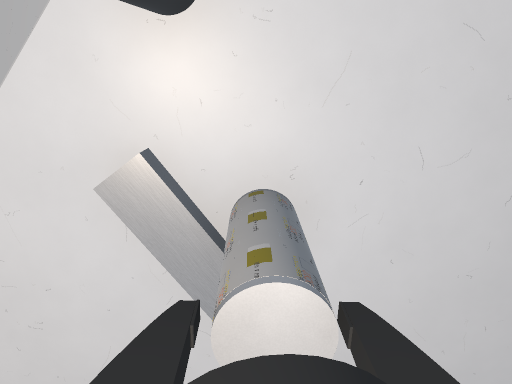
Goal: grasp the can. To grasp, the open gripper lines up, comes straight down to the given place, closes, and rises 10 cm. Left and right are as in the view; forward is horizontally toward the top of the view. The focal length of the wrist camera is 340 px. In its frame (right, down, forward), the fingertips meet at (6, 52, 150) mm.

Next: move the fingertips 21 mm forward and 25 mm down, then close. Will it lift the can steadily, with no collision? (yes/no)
no

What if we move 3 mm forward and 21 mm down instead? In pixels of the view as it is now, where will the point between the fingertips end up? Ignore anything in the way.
(267, 278)

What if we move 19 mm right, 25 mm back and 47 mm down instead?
(295, 297)

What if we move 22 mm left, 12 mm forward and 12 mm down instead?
(221, 272)

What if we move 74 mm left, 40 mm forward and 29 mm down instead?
(115, 204)

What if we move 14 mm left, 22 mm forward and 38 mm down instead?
(240, 230)
